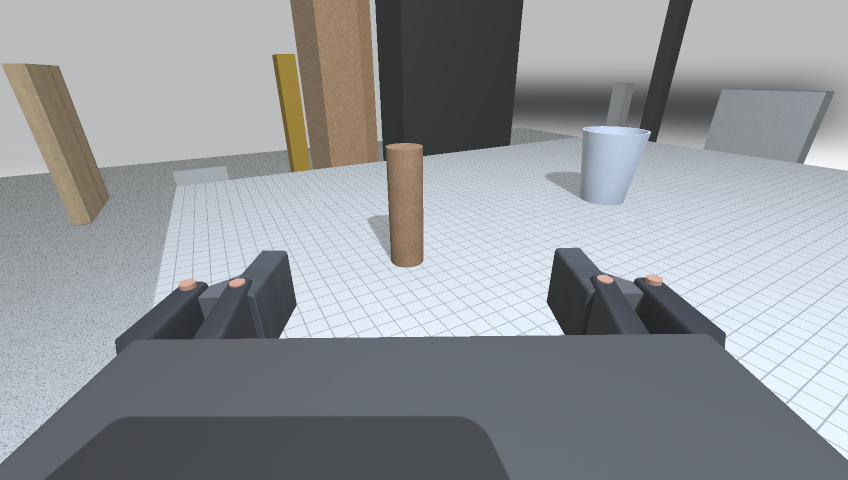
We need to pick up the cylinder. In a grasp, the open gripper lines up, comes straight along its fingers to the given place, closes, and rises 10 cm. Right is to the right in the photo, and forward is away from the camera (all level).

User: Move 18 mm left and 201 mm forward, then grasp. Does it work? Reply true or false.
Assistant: true

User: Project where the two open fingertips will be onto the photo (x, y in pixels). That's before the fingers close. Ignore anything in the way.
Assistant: [347, 162] and [458, 161]

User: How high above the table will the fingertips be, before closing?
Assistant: 99 mm

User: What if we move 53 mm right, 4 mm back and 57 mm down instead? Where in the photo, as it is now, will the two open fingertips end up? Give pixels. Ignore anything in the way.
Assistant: [430, 394] and [654, 391]

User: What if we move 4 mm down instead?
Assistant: [294, 288] and [548, 285]

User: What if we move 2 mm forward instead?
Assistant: [294, 277] and [548, 274]

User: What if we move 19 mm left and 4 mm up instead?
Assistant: [240, 269] and [501, 267]
